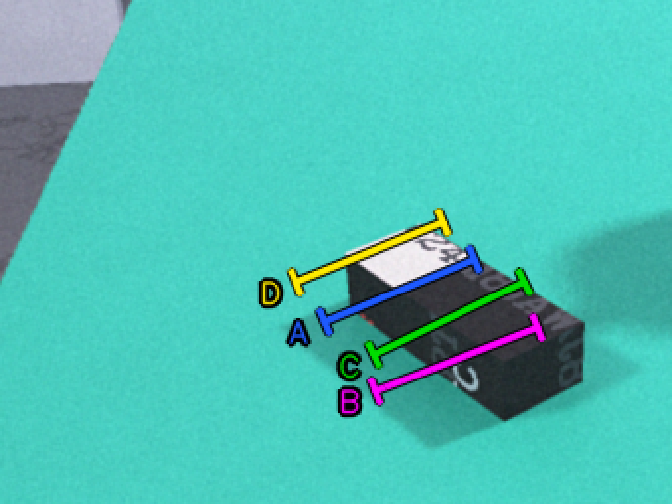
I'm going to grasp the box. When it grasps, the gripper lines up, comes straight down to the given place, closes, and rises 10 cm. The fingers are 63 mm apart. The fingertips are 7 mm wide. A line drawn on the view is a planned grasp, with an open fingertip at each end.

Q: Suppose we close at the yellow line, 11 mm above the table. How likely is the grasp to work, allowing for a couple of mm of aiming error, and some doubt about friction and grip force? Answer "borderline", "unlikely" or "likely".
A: unlikely
